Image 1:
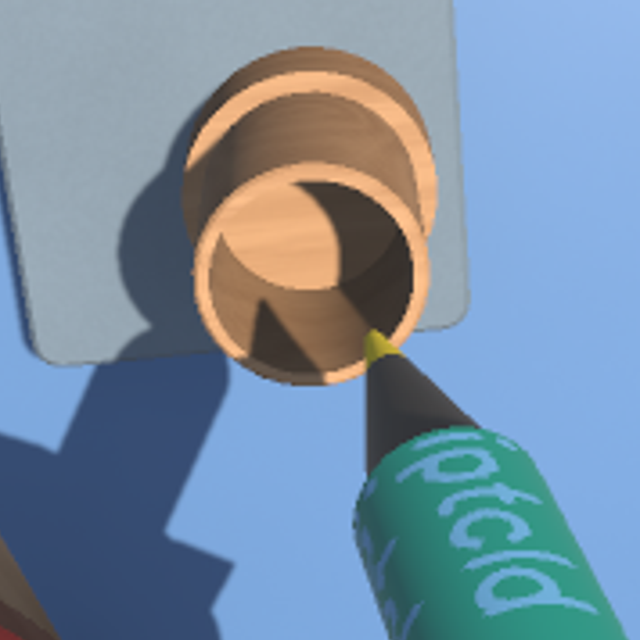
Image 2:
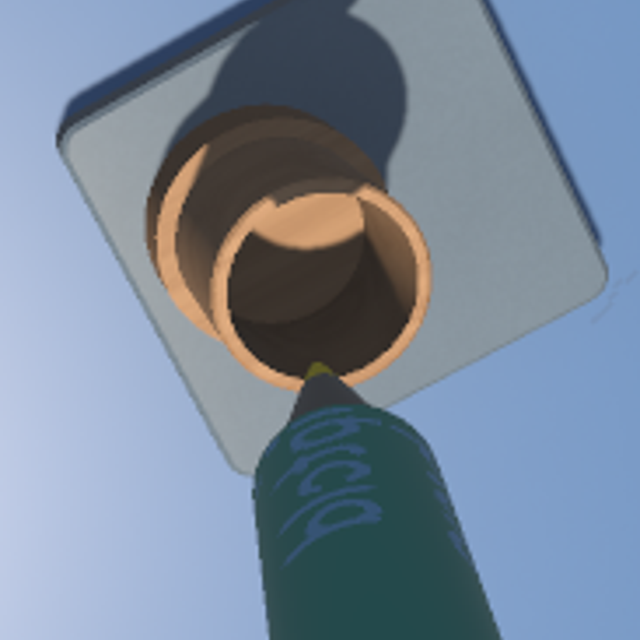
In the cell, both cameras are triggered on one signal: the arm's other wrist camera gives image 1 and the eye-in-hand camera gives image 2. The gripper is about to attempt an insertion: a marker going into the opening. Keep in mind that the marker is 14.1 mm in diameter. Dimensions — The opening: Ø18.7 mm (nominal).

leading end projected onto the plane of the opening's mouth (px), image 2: [278, 320]
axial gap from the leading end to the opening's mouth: 17.5 mm
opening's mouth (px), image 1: [311, 279]
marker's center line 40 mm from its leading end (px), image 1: [477, 577]
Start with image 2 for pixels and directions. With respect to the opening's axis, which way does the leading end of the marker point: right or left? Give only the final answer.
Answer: right
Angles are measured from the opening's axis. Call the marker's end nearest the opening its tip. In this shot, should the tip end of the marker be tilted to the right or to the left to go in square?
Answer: It should be tilted to the left.
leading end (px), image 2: [317, 369]
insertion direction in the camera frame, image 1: [0.06, -0.51, 0.86]
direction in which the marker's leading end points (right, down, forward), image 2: [0.16, -0.33, 0.93]
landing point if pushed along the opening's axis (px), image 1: [366, 265]
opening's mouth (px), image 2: [322, 287]
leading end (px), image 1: [373, 338]
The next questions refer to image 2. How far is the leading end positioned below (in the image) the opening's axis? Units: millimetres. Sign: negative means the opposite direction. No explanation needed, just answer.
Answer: 3.2
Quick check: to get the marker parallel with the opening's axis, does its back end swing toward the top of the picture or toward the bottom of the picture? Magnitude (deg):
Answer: up, 1°
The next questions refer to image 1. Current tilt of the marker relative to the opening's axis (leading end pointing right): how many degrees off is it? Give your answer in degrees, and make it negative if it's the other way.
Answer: -8
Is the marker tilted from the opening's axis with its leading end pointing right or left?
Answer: left
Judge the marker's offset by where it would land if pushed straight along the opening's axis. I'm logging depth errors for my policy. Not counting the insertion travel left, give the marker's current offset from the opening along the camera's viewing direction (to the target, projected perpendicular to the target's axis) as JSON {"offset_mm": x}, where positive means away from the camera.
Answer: {"offset_mm": -0.9}
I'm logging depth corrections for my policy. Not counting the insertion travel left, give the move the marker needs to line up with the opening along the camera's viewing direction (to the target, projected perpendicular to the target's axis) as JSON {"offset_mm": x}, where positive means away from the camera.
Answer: {"offset_mm": 0.9}
